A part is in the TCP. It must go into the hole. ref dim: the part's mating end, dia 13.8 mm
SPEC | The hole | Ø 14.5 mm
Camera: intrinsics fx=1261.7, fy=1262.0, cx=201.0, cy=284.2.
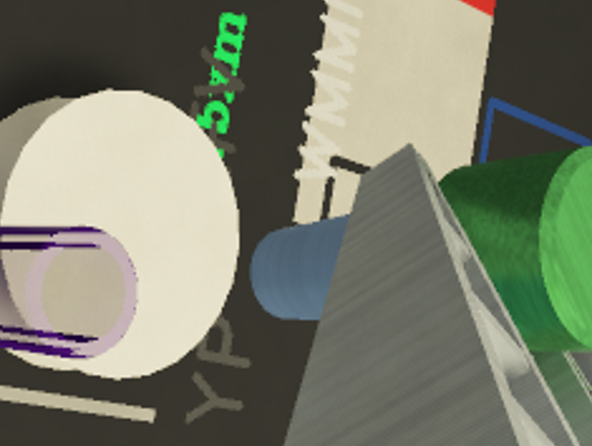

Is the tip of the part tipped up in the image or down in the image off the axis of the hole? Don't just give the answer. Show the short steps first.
Tip at (284, 274)
30 mm back along its center line: (478, 258)
If it were straight, that would be at (479, 282)
The difference has a component of 24.3 px up in the image
At about 9.76 px/mm, that's 24.3 / 9.76 = 2.5 mm
Its back end leans asin(2.5 / 30) = 5° that way, so its tip points down in the image
=> Down

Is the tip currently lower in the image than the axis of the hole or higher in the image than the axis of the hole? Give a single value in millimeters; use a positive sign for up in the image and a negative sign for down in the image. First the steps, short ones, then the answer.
Tip at (284, 274), hole at (84, 292)
Gap along the axis ≈ 40.9 mm
Pushed straight in, it lands at (99, 265)
Its miss has a component of 28.2 px up in the image
Scale that way ≈ 6.84 px/mm
Offset = 28.2 / 6.84 = 4.1 mm
=> 4.1

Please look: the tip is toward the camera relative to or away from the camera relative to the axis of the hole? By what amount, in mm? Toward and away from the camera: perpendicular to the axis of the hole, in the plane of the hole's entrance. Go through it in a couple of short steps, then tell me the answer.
Tip at (284, 274), hole at (84, 292)
Gap along the axis ≈ 40.9 mm
Pushed straight in, it lands at (99, 265)
Its miss has a component of 12.9 px away from the camera
Scale that way ≈ 5.76 px/mm
Offset = 12.9 / 5.76 = 2.2 mm
=> Away, 2.2 mm

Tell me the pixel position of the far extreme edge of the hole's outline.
(125, 295)

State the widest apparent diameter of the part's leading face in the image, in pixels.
89 px

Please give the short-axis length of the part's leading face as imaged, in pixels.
66 px

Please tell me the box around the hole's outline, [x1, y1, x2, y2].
[41, 243, 125, 342]

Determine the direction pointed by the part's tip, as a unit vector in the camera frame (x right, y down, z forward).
[-0.61, 0.05, 0.79]
